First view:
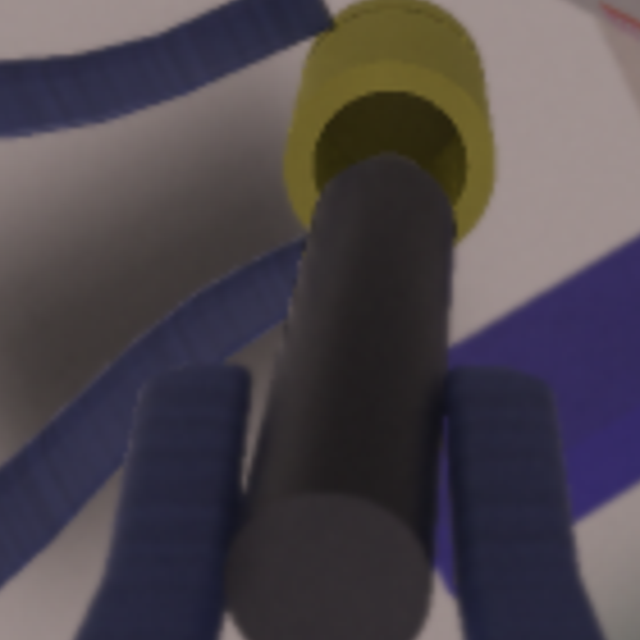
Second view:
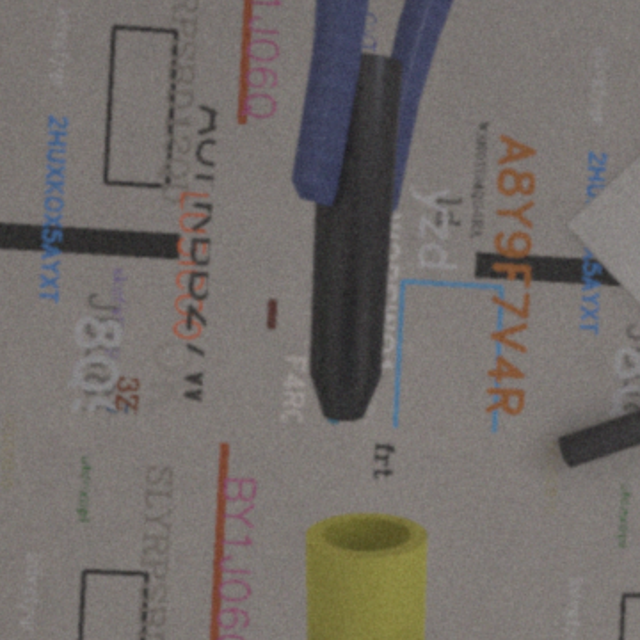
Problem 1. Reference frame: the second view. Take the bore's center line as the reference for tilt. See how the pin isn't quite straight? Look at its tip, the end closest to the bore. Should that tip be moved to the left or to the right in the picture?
Right
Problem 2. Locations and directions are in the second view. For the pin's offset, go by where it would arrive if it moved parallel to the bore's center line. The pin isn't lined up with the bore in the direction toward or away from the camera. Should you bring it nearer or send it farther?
Nearer
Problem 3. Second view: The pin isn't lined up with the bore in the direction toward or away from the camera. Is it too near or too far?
Too far
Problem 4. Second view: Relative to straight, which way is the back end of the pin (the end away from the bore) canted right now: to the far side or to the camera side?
Camera side
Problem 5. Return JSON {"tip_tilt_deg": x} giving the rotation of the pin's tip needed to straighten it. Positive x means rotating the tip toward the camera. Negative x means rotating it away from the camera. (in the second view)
{"tip_tilt_deg": 5}
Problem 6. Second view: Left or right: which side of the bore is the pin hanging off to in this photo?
left
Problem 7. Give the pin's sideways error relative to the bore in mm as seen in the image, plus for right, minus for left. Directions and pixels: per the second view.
-3.8 mm
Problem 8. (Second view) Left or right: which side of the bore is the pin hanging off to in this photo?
left
